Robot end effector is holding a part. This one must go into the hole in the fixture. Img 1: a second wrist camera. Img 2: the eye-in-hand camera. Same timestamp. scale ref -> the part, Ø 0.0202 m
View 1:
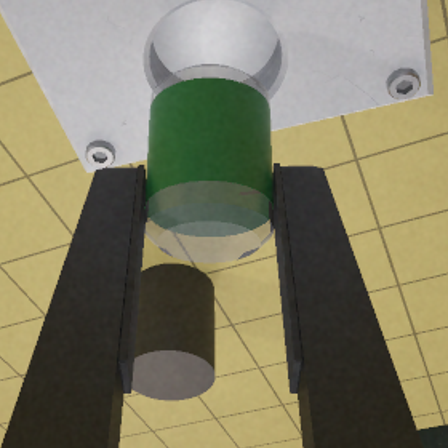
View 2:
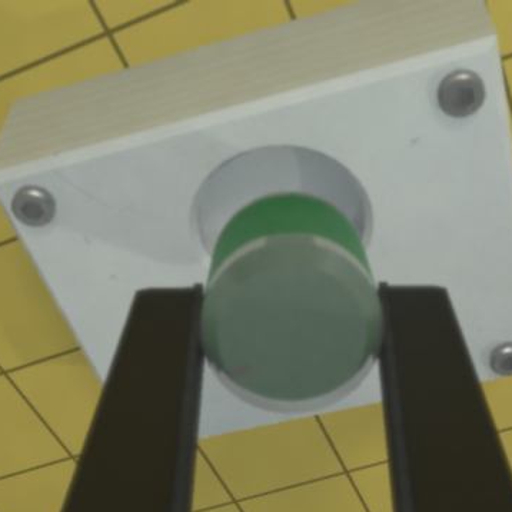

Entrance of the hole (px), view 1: (215, 63)
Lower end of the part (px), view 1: (210, 93)
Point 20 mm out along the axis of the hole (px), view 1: (216, 133)
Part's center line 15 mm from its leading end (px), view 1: (209, 170)
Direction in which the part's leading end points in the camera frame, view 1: [0.02, -0.92, 0.40]
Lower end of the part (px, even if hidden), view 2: (288, 262)
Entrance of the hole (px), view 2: (281, 227)
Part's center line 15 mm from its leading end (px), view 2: (290, 298)
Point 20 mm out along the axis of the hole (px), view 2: (280, 317)
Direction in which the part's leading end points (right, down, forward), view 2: [0.01, -0.40, 0.92]
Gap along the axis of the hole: 8.8 mm
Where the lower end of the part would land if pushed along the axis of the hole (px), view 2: (288, 225)
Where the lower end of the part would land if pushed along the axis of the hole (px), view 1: (209, 64)
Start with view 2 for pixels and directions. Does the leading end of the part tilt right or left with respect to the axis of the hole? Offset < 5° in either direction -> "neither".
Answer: neither
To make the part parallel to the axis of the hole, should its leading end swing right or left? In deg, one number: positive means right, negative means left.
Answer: 1
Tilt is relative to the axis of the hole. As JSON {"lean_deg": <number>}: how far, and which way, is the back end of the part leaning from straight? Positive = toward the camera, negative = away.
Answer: {"lean_deg": 19}
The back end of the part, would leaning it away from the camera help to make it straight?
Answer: Yes
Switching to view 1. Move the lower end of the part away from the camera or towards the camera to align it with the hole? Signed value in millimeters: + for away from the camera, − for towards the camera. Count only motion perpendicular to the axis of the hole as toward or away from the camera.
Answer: -0.2
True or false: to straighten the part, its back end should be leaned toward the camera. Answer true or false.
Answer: true
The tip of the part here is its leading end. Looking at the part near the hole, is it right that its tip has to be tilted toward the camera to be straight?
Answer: No
